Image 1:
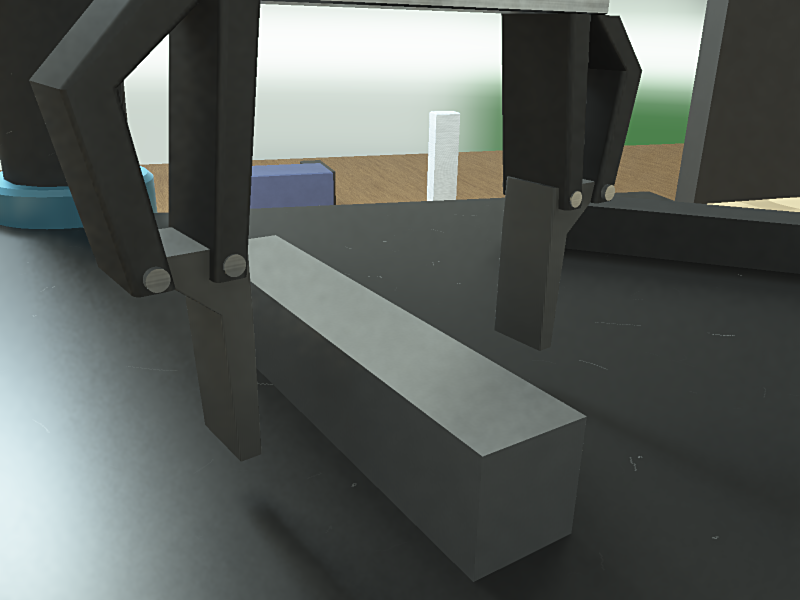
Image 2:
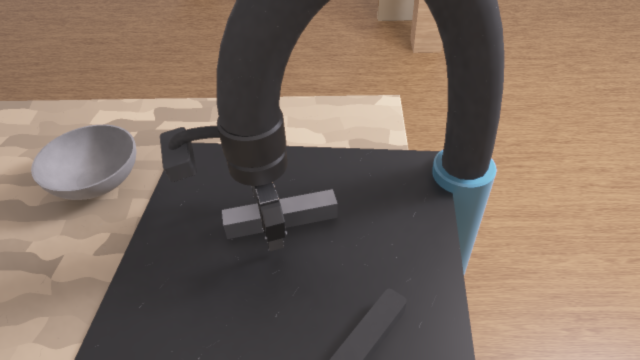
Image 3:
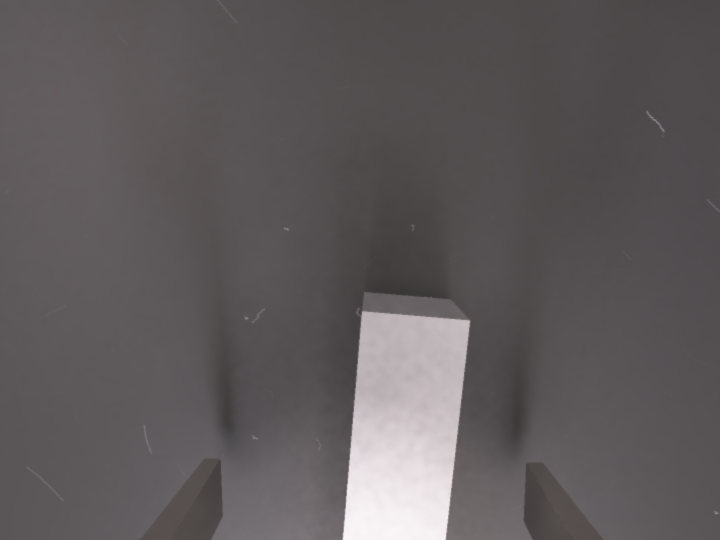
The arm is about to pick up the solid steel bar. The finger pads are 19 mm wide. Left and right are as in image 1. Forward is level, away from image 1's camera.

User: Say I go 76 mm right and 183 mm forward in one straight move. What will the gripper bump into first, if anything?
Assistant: The solid steel bar
